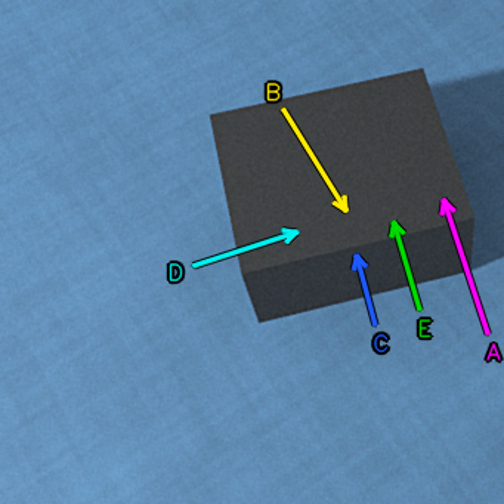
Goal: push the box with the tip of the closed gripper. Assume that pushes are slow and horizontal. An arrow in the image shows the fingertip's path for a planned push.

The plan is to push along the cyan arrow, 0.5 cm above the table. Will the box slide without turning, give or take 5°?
Yes.
